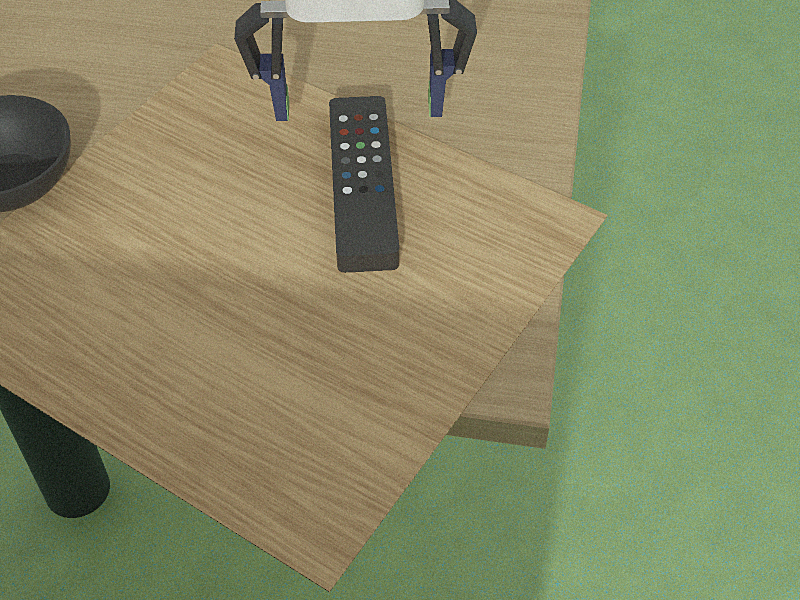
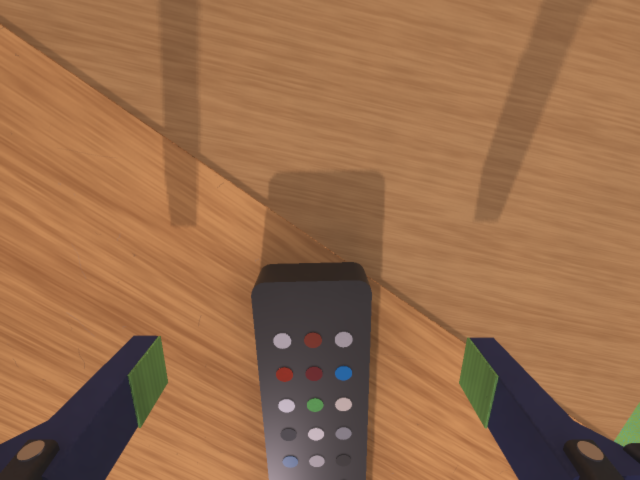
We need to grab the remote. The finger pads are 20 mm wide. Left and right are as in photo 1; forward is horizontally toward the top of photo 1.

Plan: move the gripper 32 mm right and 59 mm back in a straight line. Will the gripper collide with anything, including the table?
No.
